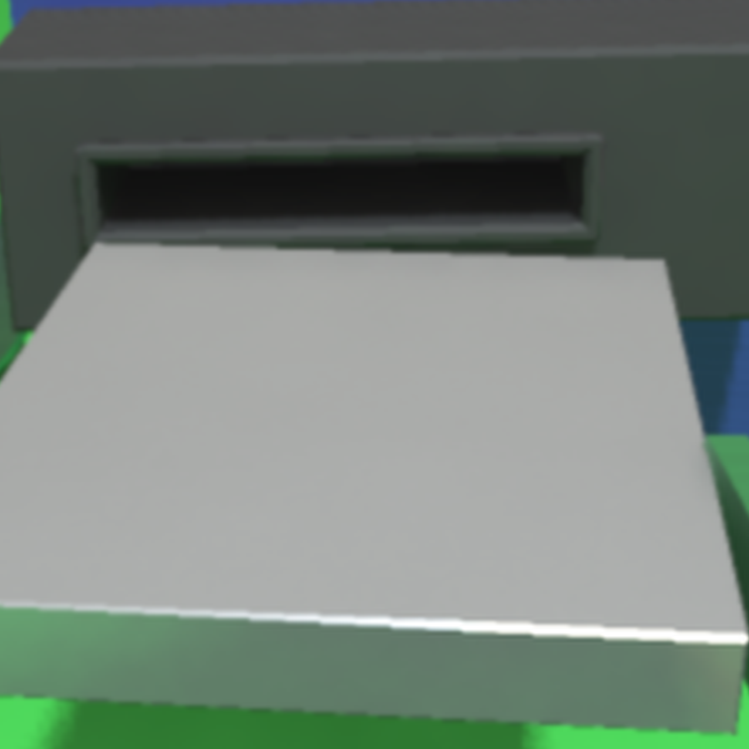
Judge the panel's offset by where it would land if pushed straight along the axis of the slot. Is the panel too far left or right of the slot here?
right
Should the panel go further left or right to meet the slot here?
left
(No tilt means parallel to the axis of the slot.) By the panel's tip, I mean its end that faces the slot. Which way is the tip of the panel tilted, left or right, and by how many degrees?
Right, 4 degrees
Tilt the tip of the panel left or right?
Left
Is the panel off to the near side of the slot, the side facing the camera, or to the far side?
near
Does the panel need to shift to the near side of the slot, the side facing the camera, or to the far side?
far
